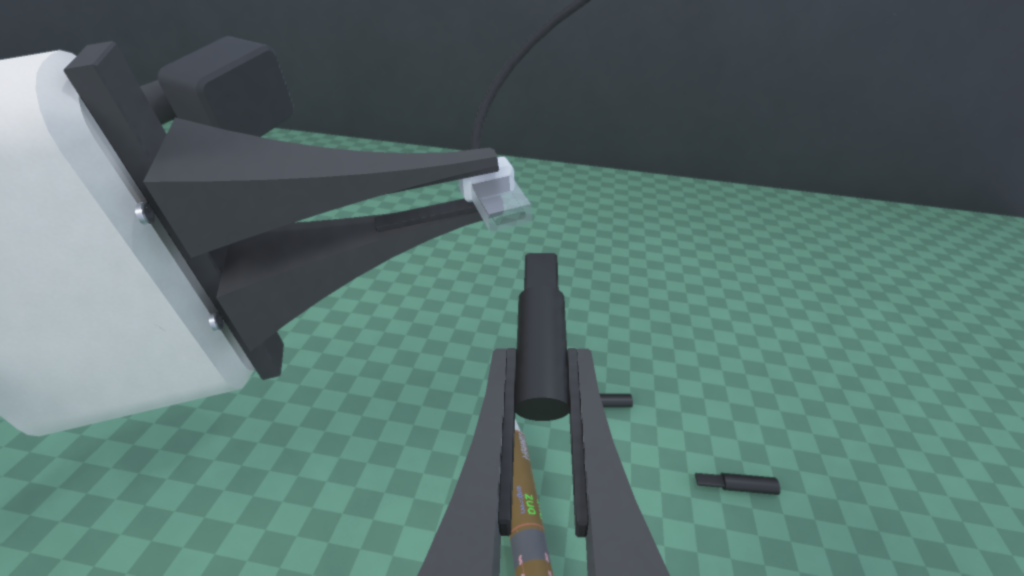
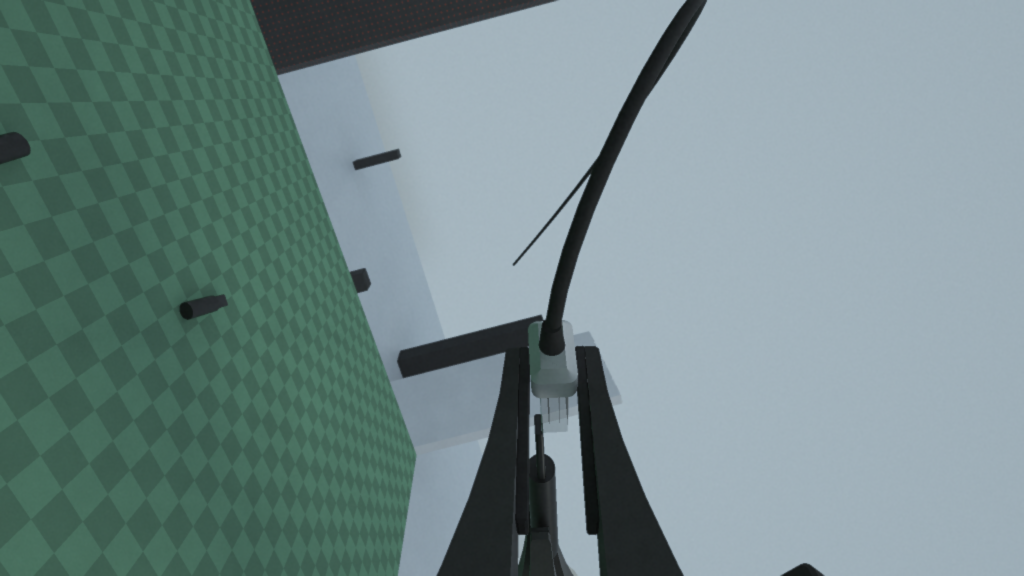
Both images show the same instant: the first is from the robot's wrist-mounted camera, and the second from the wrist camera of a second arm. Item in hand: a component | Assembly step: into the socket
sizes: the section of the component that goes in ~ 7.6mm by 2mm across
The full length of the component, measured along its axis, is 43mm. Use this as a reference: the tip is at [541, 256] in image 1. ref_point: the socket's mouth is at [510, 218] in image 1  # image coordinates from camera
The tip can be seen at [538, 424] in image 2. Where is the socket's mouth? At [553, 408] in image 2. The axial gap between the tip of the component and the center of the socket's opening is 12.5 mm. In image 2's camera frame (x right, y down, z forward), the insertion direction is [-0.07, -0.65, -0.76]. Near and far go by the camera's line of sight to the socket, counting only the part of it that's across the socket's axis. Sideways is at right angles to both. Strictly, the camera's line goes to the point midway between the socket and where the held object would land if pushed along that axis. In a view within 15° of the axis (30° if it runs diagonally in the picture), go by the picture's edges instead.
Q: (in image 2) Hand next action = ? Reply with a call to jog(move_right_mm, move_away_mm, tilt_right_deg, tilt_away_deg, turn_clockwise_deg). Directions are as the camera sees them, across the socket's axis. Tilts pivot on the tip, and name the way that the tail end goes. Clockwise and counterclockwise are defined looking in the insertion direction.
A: jog(3.5, -2.8, 0, 22, 0)
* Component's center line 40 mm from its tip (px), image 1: [542, 397]
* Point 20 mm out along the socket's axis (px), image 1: [541, 267]
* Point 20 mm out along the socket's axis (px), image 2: [554, 448]
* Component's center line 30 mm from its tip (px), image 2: [543, 512]
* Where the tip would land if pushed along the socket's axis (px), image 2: [536, 397]
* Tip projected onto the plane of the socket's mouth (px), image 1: [522, 227]
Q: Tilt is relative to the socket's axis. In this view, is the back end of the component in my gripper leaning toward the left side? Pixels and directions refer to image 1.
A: Yes
